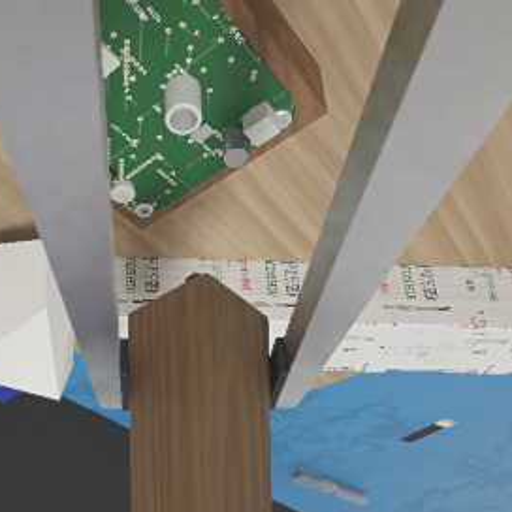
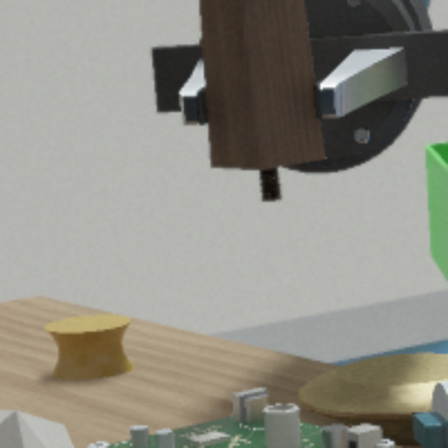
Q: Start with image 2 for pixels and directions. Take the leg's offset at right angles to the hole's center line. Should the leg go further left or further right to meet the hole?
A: left

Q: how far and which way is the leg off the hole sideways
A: 1.9 mm right

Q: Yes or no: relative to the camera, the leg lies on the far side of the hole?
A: Yes

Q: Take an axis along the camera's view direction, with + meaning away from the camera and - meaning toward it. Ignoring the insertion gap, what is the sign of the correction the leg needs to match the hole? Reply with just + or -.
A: -
